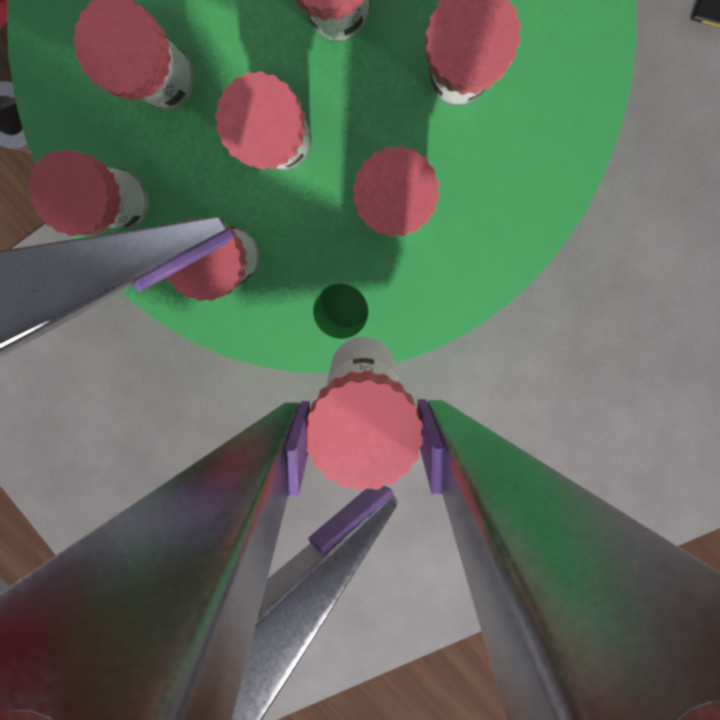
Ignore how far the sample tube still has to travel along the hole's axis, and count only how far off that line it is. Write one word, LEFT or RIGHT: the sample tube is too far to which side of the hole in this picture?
RIGHT
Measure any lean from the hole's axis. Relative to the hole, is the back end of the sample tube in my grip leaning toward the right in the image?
Yes
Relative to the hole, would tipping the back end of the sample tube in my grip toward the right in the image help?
No
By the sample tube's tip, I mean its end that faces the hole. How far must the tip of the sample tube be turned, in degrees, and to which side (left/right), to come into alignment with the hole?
4.2 degrees, right
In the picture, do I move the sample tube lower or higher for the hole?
Move it higher in the picture.
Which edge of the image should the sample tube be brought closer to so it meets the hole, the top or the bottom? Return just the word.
top
